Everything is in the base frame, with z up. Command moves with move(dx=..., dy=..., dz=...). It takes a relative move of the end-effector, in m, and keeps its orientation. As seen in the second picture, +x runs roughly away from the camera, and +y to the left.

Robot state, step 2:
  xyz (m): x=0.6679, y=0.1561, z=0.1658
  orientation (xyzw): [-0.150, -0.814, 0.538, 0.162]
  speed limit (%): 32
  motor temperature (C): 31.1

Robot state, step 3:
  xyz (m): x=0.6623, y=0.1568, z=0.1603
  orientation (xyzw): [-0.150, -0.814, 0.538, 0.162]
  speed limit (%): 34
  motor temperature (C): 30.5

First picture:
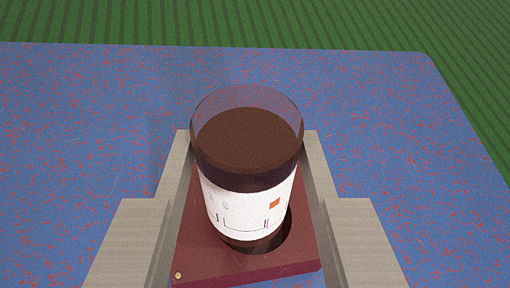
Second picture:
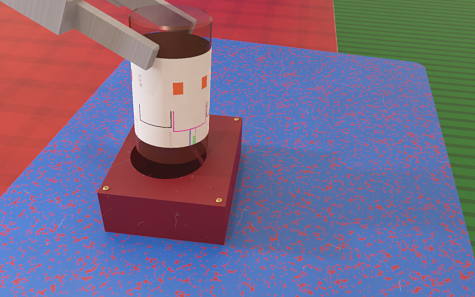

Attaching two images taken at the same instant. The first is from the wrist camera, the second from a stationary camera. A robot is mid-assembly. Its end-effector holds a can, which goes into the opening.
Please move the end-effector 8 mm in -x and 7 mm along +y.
move(dx=-0.0080, dy=0.0070, dz=0.0000)
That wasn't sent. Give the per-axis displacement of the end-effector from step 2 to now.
x=-0.0056, y=0.0007, z=-0.0055
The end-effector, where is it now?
x=0.6623, y=0.1568, z=0.1603
